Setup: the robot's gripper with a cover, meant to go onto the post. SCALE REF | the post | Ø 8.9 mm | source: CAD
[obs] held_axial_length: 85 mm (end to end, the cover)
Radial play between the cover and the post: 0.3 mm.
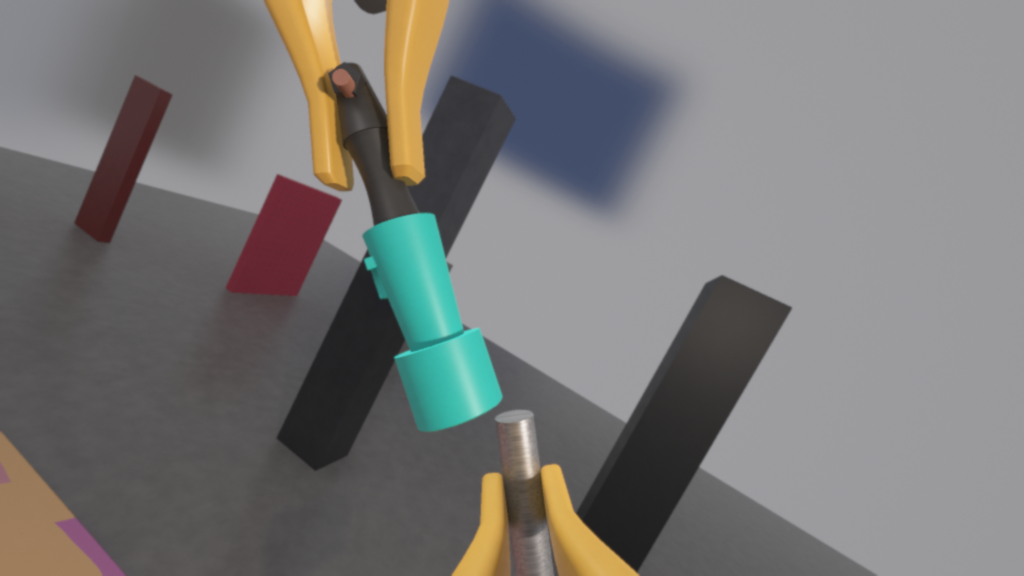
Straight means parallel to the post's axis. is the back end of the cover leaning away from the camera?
yes
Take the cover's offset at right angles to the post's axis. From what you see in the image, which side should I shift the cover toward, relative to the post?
The right
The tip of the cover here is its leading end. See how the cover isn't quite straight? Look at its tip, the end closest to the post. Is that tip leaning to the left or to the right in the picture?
Right
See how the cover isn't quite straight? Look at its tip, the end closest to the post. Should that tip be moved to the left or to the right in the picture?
Left
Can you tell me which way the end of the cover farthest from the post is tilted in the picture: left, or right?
Left
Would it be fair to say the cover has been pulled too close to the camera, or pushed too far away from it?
pushed
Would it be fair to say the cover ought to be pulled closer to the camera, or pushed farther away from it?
pulled
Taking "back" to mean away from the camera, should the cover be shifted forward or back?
forward
